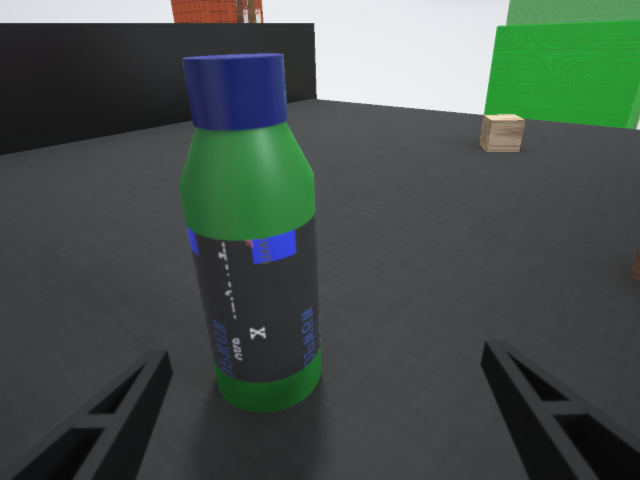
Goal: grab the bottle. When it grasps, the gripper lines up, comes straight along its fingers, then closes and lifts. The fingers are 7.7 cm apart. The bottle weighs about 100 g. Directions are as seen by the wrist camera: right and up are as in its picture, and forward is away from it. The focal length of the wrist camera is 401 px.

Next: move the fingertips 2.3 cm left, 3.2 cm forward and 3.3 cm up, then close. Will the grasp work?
Yes.

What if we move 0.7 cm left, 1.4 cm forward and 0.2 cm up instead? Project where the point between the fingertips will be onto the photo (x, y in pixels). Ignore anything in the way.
(301, 336)

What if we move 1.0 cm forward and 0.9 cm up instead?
(325, 314)
